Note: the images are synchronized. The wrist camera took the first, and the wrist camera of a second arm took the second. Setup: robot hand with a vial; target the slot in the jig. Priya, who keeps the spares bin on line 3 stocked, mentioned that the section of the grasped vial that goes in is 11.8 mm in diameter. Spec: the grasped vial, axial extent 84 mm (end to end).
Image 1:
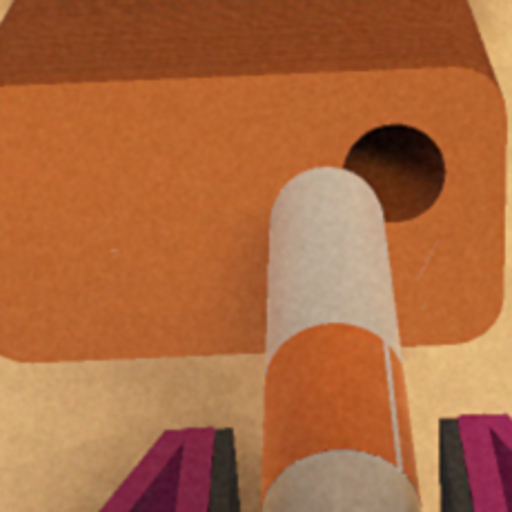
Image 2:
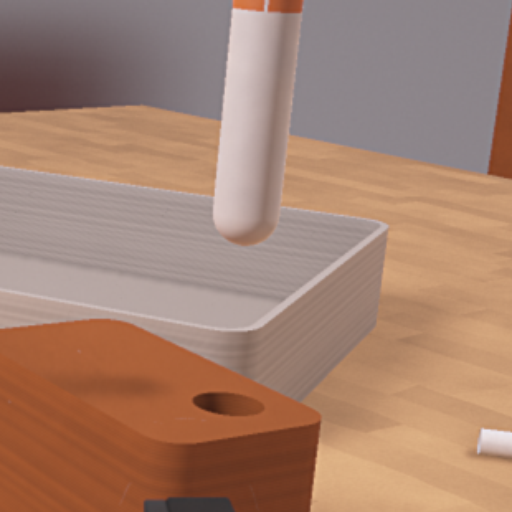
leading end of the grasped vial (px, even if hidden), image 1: (325, 204)
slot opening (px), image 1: (394, 174)
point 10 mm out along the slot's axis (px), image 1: (398, 204)
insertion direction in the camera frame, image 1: [-0.03, -0.51, 0.86]
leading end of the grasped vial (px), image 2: (242, 244)
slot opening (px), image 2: (228, 403)
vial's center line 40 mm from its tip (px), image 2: (266, 18)
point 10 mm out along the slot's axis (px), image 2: (233, 349)
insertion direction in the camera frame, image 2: [-0.05, 0.96, 0.26]
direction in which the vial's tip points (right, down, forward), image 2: [-0.05, 0.96, 0.26]
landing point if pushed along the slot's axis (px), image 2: (228, 384)
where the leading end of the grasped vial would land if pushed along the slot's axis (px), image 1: (321, 123)
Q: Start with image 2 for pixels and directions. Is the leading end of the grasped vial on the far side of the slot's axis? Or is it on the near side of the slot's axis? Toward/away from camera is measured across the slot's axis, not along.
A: far side
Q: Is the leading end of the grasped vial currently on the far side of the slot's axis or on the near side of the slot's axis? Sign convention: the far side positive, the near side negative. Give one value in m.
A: 0.0110
